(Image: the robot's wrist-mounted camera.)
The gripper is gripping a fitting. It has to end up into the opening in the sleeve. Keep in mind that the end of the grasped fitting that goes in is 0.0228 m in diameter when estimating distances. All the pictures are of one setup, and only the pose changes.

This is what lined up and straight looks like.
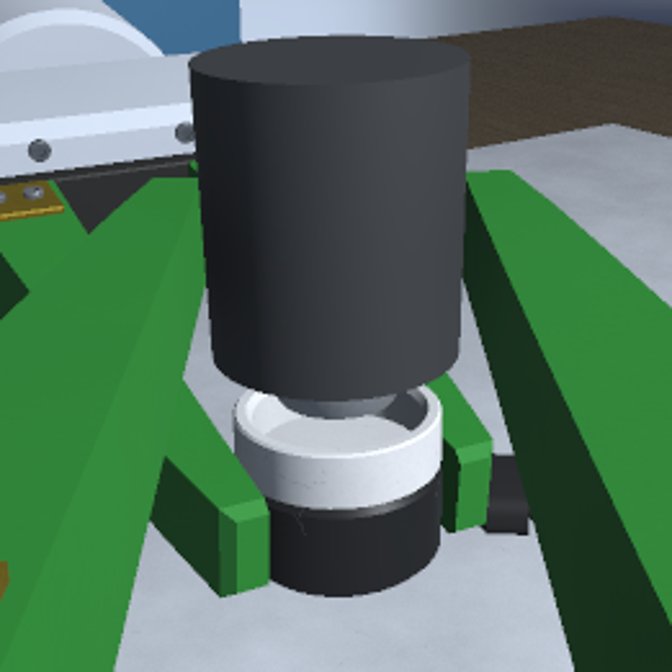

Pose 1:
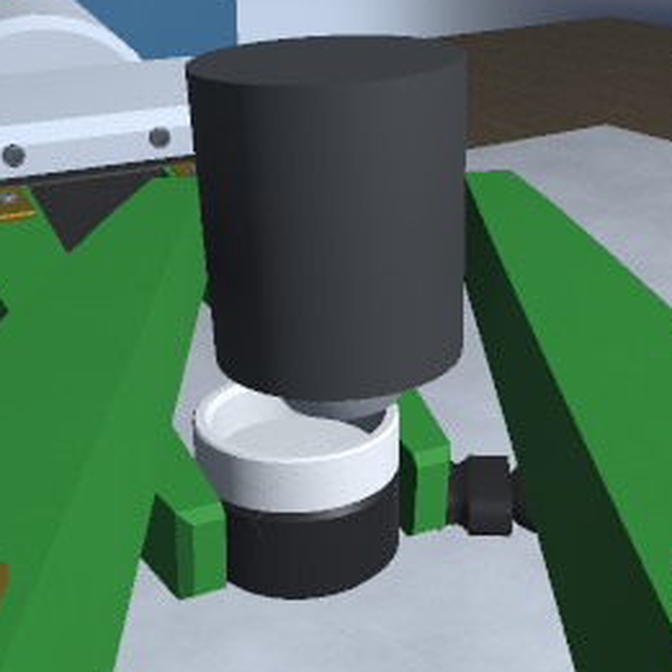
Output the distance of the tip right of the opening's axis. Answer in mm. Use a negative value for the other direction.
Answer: 7.0
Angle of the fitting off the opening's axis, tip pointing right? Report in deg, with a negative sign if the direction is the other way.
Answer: 1.4
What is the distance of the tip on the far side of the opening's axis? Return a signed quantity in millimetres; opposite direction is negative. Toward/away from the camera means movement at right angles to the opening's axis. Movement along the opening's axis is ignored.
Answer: -1.9
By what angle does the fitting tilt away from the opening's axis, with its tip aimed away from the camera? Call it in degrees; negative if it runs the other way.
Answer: 0.0
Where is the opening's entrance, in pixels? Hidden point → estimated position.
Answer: (295, 410)
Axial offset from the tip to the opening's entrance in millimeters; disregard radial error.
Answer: 3.7 mm

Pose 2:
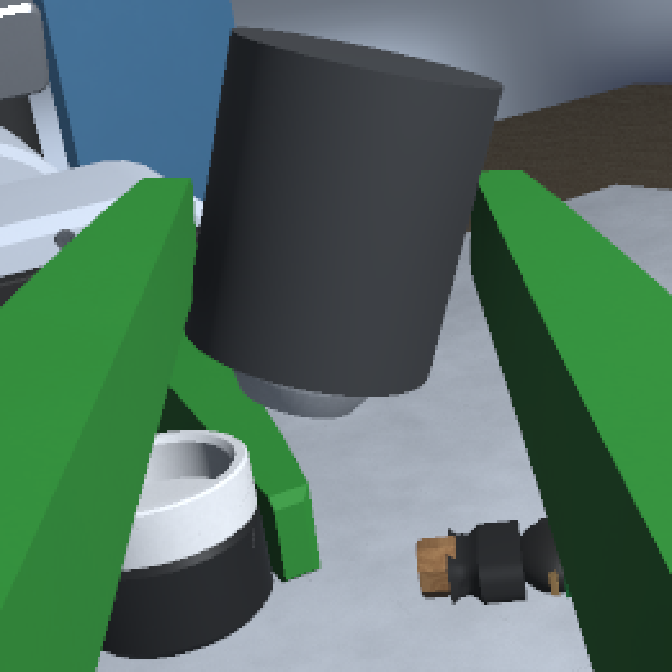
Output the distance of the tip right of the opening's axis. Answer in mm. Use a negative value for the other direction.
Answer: 24.5
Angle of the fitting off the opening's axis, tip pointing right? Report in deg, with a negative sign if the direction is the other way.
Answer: -20.9
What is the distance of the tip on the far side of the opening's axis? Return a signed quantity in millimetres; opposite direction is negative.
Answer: -8.6
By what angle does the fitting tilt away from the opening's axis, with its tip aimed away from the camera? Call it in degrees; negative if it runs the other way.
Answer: 3.7
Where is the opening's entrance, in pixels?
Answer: (147, 470)
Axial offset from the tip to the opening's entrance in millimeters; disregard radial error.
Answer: 10.0 mm
